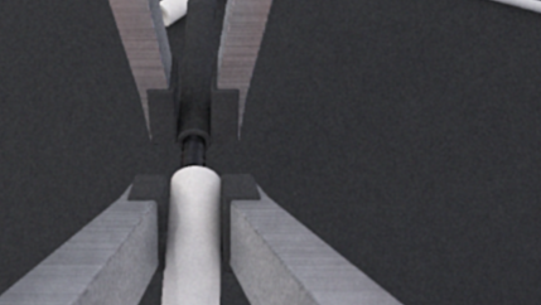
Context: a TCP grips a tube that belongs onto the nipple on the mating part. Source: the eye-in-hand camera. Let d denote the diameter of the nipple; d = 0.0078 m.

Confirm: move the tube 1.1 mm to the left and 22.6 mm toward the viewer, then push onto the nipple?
Not yet. That move goes the wrong way. Move the tube 1.1 mm to the left and 22.6 mm away from the viewer. Then guide it straight on.
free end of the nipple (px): (192, 170)
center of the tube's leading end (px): (196, 183)
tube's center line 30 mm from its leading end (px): (191, 276)
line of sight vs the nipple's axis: 46°
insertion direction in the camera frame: [0.06, -0.77, 0.64]
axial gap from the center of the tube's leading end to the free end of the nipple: 26.3 mm
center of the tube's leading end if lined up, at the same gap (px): (189, 236)
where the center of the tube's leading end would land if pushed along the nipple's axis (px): (199, 116)
